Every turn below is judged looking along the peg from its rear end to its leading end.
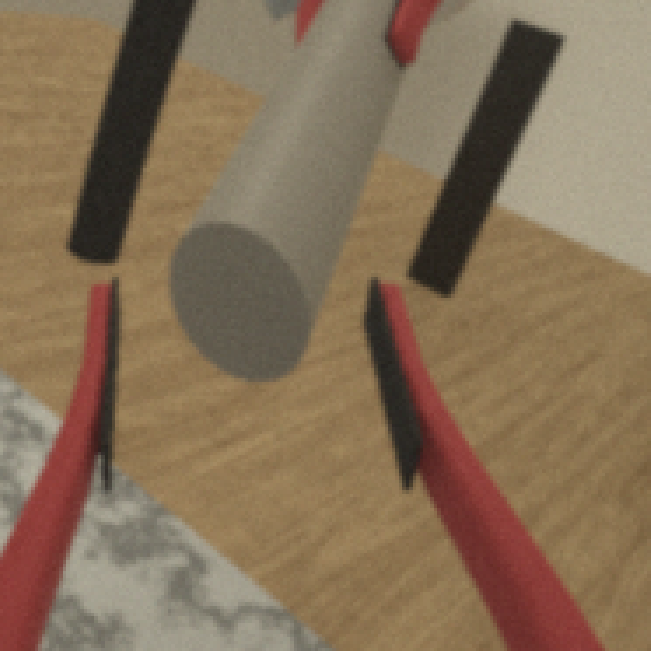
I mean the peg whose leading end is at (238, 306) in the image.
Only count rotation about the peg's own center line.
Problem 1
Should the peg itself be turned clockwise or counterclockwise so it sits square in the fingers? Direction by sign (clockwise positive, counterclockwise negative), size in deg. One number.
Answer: 20

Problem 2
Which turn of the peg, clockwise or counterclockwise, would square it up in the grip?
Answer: Clockwise
